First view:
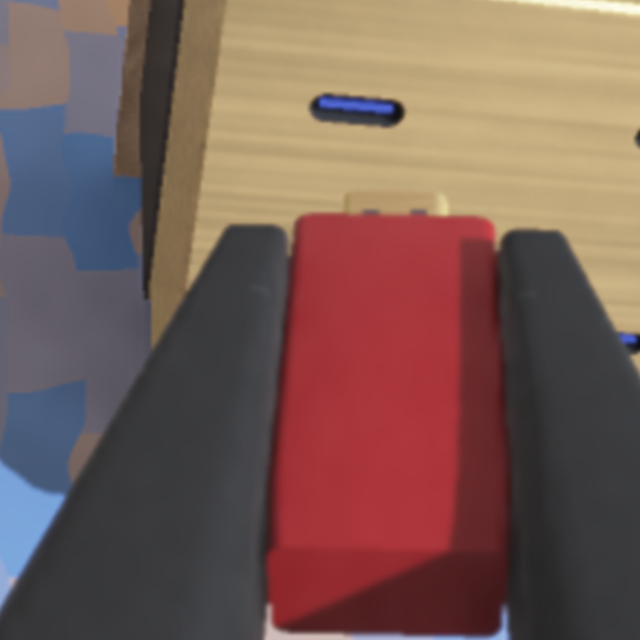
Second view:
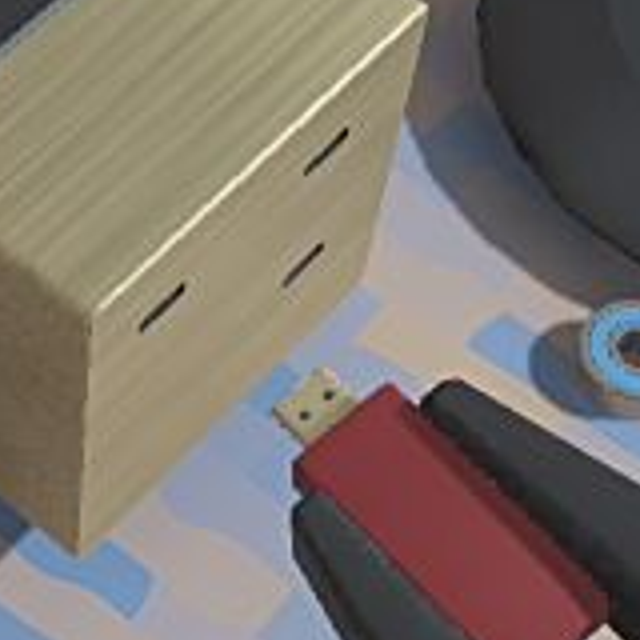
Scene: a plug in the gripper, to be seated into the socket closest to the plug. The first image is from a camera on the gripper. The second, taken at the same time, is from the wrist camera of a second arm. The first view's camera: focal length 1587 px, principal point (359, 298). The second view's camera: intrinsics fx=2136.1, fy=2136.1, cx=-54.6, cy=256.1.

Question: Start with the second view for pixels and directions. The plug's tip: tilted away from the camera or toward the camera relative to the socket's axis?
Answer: away
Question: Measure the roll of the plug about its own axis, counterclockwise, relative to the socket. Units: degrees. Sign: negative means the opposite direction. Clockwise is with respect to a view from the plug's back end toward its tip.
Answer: 10
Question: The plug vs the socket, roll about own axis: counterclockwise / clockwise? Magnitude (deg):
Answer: counterclockwise, 10°
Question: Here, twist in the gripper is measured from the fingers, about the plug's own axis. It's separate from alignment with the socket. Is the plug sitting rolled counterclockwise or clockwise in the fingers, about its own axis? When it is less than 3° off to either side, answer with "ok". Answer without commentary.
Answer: ok
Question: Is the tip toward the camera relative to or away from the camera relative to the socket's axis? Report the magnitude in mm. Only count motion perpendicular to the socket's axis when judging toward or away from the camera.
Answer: toward, 3 mm
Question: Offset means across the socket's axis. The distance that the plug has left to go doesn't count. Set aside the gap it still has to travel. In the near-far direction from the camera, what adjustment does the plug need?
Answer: Move it farther from the camera.
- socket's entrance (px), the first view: (357, 110)
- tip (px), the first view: (394, 202)
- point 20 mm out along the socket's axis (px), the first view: (386, 244)
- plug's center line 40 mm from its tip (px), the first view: (387, 588)
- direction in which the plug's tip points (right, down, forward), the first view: [0.03, -0.62, 0.78]
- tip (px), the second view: (296, 389)
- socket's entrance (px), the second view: (162, 307)
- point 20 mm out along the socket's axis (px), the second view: (296, 408)
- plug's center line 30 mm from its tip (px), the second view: (489, 582)
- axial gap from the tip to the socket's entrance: 19 mm
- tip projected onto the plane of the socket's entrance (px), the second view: (164, 290)
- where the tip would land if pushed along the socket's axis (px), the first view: (364, 74)
